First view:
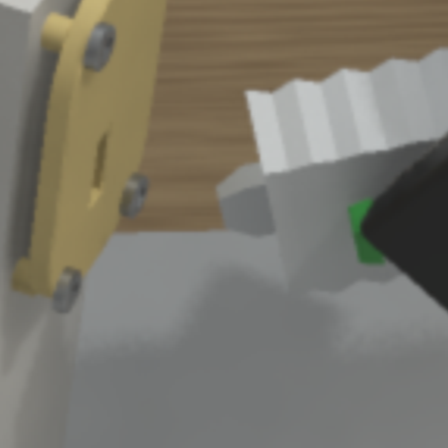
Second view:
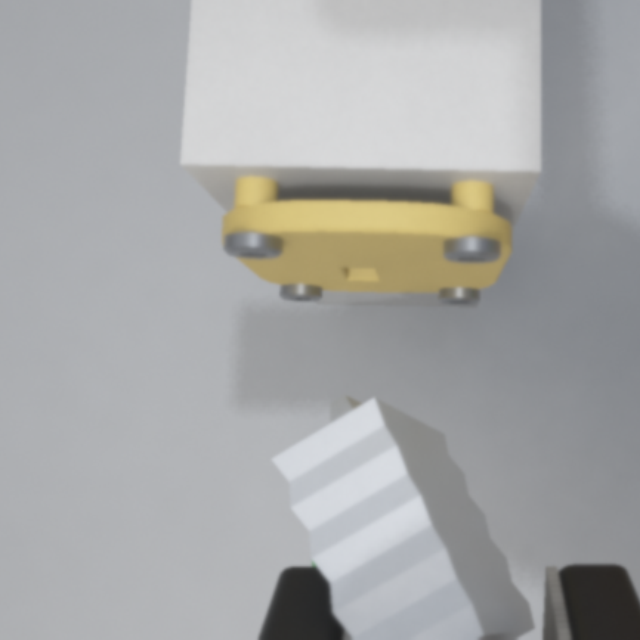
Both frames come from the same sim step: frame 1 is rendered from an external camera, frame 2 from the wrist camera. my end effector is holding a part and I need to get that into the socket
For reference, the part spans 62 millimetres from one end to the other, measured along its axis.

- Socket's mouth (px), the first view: (100, 167)
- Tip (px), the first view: (220, 207)
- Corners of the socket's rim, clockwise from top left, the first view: (111, 126), (102, 190), (90, 207), (99, 142)
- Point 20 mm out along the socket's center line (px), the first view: (230, 210)
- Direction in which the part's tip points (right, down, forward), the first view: [-0.96, 0.21, 0.18]
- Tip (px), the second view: (346, 403)
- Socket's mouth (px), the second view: (360, 274)
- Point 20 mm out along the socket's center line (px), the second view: (356, 411)
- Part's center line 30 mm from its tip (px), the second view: (437, 602)
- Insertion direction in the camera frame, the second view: [0.02, -0.98, 0.18]
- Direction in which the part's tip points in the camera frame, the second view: [-0.43, -0.79, 0.44]
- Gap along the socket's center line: 19 mm
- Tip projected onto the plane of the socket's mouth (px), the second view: (351, 273)
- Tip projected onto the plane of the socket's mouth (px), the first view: (97, 167)
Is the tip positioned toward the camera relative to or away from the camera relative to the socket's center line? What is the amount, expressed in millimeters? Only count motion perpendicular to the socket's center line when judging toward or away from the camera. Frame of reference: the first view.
Toward, 2 mm
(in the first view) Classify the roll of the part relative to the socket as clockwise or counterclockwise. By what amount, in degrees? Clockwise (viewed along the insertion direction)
Counterclockwise, 16 degrees
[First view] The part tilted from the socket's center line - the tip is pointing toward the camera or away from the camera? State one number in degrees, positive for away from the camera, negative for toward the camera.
-11
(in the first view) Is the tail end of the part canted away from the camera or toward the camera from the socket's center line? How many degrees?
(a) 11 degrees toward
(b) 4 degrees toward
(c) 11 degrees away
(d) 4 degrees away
c
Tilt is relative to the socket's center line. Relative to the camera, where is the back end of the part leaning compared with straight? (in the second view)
Toward the camera
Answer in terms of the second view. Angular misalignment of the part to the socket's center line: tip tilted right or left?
Left
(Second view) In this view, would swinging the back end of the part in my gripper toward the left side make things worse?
No
